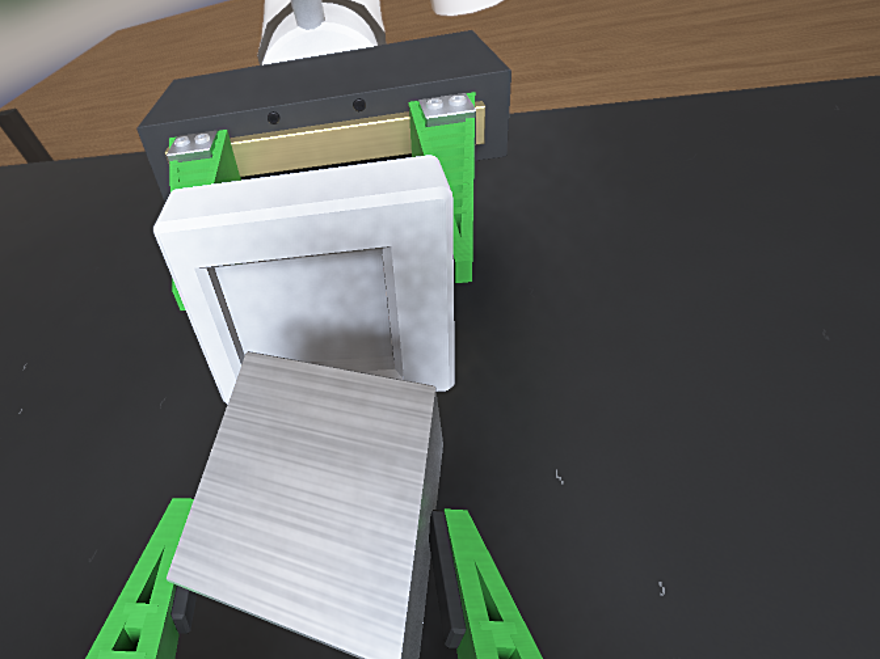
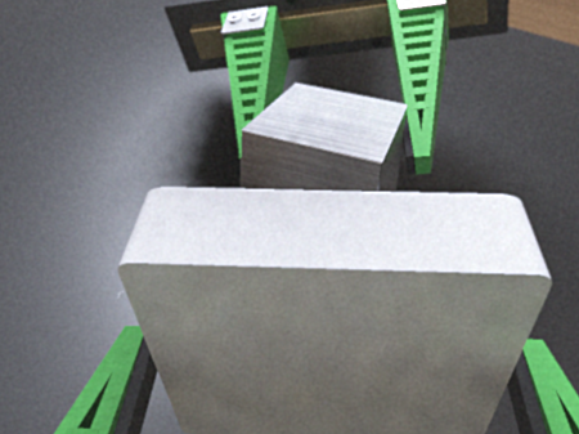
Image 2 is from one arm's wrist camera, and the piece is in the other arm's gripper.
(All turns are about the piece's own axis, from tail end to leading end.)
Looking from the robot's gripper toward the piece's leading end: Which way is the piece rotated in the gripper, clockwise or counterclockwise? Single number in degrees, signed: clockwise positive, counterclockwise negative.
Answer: -13

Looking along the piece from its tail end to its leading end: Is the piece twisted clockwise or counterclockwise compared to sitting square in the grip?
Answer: Counterclockwise

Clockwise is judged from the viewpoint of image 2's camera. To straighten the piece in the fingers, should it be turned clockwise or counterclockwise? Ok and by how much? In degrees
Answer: Counterclockwise, 13 degrees

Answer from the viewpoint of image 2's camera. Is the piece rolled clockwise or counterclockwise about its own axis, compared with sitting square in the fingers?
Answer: Clockwise
